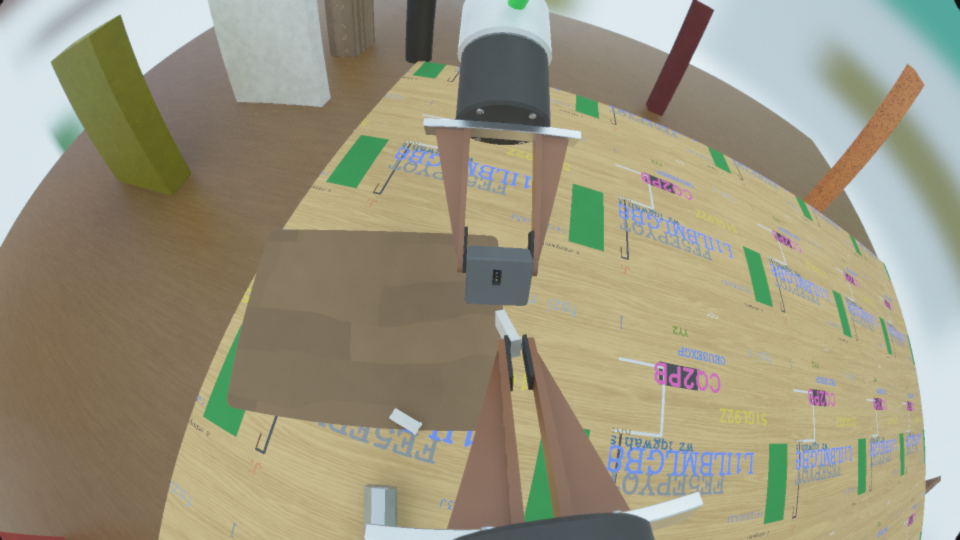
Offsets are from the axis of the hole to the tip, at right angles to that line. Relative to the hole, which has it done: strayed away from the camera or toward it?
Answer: away
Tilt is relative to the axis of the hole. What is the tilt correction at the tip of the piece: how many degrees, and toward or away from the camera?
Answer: 3° away from the camera
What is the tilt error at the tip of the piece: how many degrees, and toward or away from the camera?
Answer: 3° toward the camera
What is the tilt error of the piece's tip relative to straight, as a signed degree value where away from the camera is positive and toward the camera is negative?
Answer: -3°
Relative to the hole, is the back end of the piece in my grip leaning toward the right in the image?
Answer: Yes
